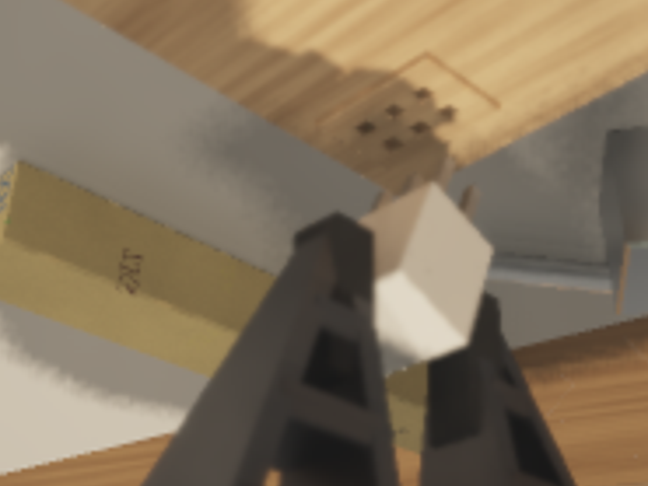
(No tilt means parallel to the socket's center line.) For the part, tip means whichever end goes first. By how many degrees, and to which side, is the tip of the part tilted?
15° to the right
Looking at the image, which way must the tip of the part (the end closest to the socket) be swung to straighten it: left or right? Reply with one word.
left
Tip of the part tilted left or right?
Right
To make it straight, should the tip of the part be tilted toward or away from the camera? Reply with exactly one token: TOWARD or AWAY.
TOWARD
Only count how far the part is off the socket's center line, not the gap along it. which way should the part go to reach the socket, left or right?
left
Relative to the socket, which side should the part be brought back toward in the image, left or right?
Left
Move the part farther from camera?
Yes
